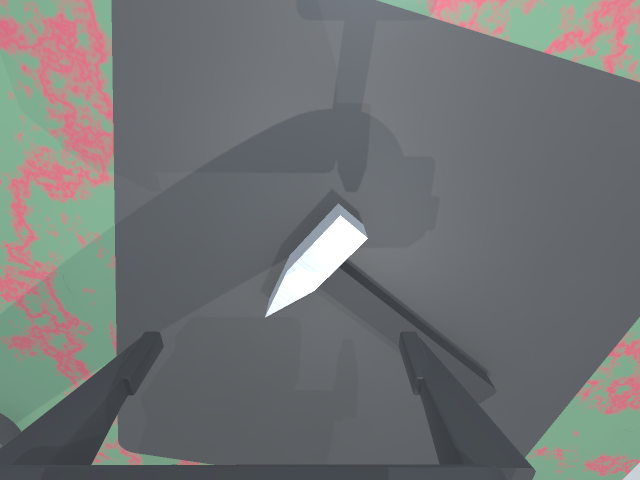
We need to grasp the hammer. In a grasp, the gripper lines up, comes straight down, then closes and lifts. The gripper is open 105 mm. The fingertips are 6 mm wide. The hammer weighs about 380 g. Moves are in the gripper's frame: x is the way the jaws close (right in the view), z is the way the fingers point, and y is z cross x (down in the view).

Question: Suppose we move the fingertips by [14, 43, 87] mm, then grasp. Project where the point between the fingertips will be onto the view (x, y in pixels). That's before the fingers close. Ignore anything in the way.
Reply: [315, 303]

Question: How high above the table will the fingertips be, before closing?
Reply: 13 mm

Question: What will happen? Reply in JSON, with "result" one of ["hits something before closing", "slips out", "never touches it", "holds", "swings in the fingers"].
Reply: {"result": "hits something before closing"}
